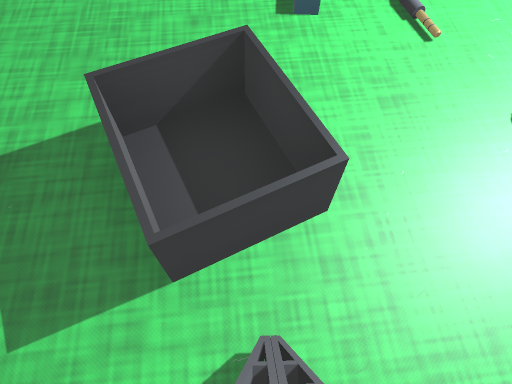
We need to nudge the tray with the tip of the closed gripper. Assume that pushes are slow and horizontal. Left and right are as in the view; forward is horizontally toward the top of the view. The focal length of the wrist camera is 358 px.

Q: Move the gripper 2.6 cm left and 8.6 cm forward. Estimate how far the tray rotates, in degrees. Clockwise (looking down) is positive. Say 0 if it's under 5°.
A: 0
